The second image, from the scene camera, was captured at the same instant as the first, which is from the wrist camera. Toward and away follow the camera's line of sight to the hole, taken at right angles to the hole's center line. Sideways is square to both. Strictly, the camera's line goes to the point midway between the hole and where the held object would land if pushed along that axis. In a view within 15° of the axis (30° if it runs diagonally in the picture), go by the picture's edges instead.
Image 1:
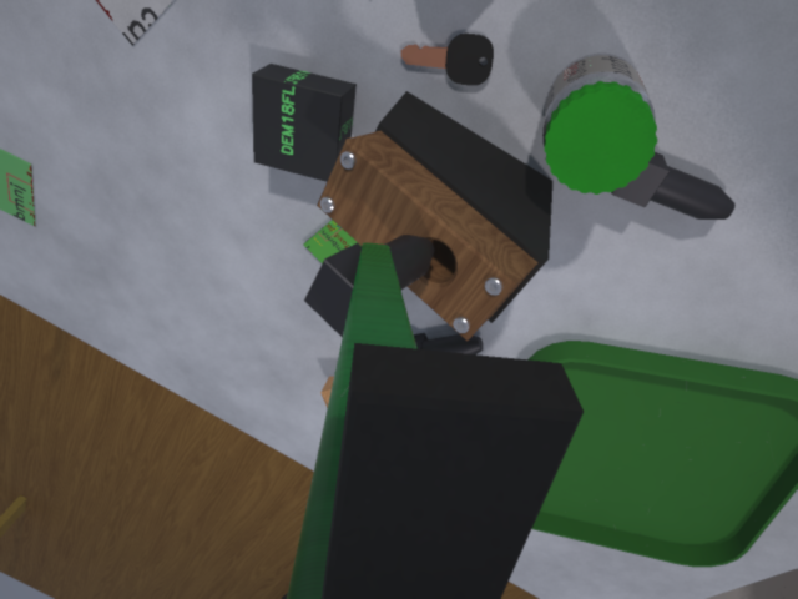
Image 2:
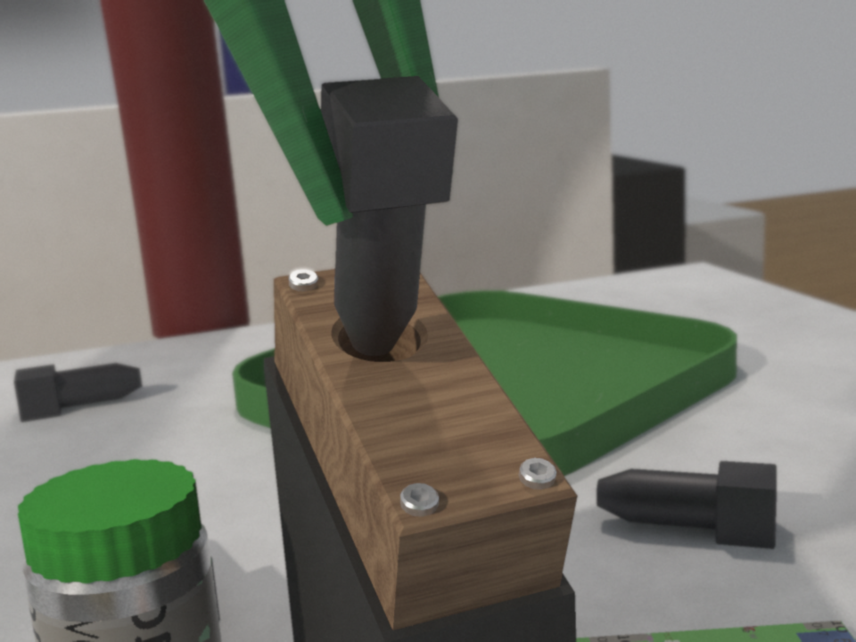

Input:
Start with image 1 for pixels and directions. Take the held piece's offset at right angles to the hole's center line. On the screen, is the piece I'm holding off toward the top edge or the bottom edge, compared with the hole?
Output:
top
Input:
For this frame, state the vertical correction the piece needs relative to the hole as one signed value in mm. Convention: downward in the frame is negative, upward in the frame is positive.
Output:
-6.5 mm
